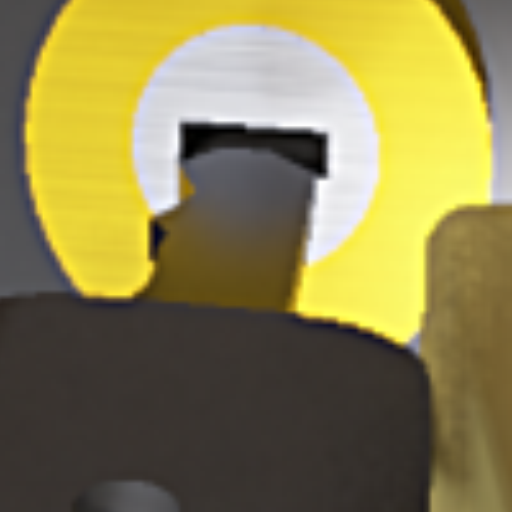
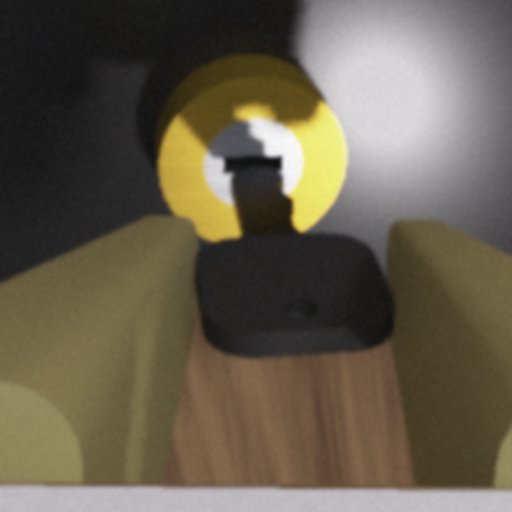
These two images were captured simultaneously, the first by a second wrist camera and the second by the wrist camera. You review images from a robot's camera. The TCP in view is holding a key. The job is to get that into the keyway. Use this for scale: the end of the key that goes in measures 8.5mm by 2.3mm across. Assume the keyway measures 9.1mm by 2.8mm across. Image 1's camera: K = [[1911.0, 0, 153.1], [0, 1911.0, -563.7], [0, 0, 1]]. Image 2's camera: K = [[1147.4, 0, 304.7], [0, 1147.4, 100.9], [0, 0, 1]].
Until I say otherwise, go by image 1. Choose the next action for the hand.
It's lined up and straight, so push it straight in.
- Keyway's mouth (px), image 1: [254, 148]
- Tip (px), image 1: [246, 169]
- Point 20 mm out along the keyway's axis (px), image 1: [208, 291]
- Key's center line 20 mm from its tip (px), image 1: [197, 322]
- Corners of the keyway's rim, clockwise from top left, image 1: [178, 118], [331, 130], [330, 179], [177, 166]
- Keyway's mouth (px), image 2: [253, 164]
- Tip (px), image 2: [256, 173]
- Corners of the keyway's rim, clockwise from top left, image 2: [222, 156], [284, 154], [283, 172], [222, 174]
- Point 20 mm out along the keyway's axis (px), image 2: [272, 227]
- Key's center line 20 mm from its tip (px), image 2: [276, 239]
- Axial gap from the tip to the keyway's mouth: 3.4 mm
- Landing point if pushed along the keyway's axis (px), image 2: [253, 164]
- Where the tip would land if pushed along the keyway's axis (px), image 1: [252, 148]
